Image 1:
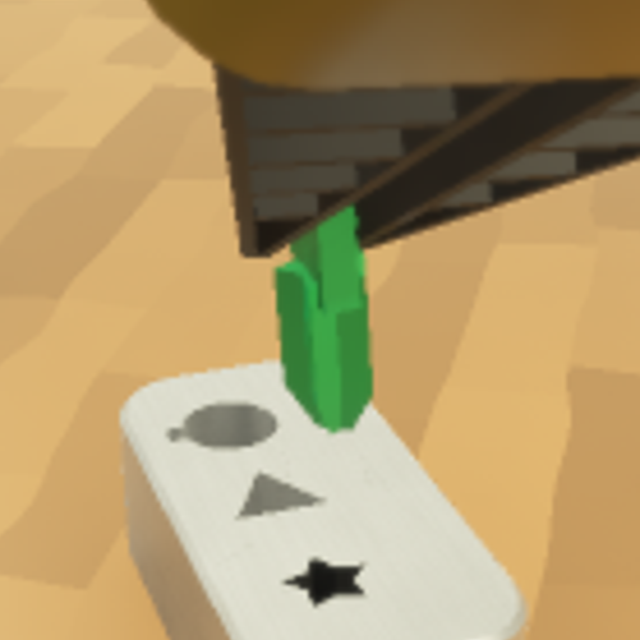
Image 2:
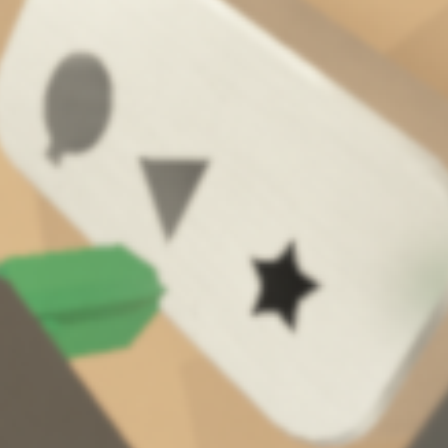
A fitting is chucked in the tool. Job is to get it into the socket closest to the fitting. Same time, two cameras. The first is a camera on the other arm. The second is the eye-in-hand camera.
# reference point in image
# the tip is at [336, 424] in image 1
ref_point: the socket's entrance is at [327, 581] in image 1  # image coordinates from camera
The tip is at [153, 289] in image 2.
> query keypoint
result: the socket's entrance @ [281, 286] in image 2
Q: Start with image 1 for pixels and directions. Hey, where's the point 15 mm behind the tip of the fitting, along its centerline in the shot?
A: [328, 323]
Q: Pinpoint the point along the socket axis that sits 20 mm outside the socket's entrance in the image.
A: [326, 451]
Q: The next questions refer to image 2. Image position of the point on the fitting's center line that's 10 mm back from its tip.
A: [89, 299]
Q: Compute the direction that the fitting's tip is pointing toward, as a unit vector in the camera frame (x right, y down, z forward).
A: [0.78, -0.11, 0.62]
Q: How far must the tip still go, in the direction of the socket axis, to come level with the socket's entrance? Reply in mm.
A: 25 mm
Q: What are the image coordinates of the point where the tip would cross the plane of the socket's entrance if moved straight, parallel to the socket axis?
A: [294, 289]
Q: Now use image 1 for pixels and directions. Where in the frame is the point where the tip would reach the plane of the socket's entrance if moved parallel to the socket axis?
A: [337, 587]
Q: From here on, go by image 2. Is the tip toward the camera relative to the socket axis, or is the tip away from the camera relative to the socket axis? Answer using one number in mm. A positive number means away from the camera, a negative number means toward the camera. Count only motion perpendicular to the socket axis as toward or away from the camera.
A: -2
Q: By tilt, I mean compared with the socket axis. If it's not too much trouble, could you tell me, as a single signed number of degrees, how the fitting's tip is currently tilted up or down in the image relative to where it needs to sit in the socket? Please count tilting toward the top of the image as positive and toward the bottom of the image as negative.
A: +6.0°
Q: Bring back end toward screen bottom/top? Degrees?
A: Toward screen top, 6.0°
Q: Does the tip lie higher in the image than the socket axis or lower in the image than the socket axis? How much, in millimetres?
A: 0 mm
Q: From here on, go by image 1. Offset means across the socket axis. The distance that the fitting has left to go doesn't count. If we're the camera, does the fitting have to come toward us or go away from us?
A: away from us
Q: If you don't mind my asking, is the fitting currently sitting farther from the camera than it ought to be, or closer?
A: closer
